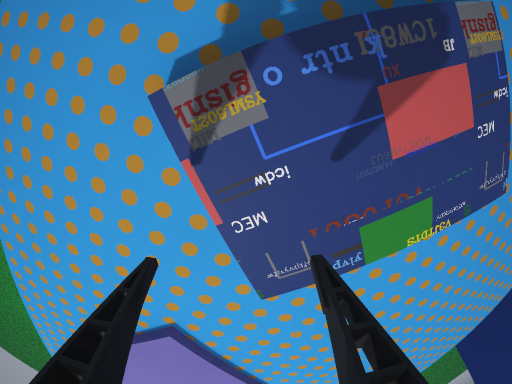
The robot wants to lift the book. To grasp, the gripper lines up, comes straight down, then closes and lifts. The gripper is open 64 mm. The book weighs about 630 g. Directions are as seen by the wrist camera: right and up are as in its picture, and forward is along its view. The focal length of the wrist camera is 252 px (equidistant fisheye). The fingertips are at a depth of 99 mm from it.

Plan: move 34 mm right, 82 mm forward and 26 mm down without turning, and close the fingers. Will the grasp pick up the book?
No.
